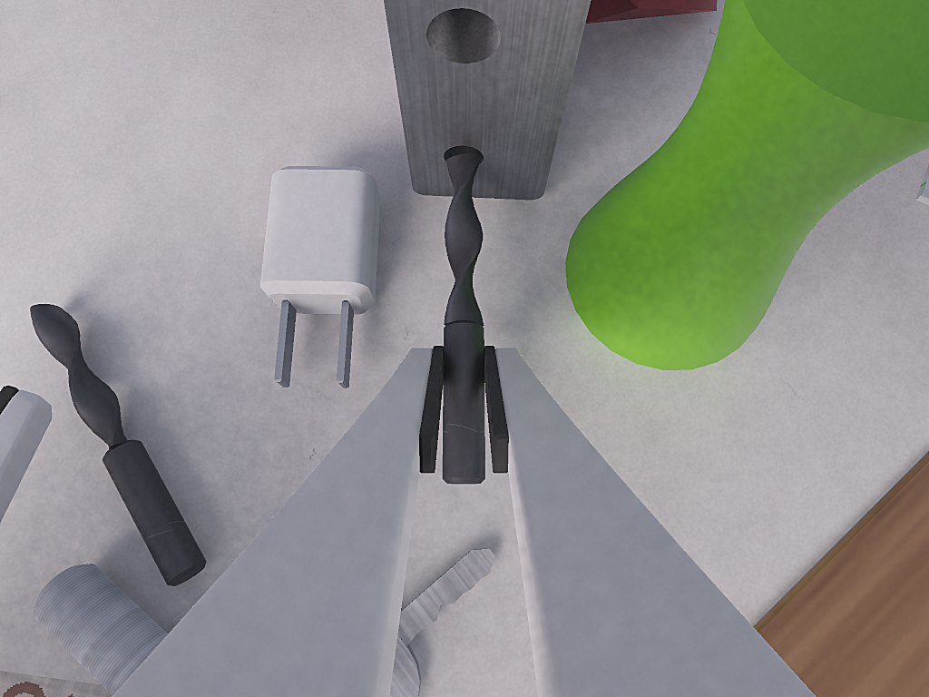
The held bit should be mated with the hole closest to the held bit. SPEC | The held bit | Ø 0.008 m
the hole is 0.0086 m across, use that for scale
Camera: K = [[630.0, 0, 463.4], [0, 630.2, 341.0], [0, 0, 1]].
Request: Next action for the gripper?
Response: Swing the held bit's tail end 3° to the left, pivoting on its leading end. Then guide it straight in.
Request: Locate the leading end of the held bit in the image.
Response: (463, 158)
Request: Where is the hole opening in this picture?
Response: (463, 157)
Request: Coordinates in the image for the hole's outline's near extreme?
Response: (464, 145)
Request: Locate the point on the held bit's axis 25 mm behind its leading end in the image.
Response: (463, 266)
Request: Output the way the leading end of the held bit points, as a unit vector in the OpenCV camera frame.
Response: [0.00, -0.96, 0.28]
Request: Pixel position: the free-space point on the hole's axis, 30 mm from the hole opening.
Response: (456, 288)
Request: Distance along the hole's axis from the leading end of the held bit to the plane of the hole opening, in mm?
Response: 0.3 mm
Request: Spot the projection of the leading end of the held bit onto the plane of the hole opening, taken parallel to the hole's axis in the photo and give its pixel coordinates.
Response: (463, 157)
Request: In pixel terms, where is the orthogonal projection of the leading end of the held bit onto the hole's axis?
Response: (463, 158)
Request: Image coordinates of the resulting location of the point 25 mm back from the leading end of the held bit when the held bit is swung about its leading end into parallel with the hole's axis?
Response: (457, 266)
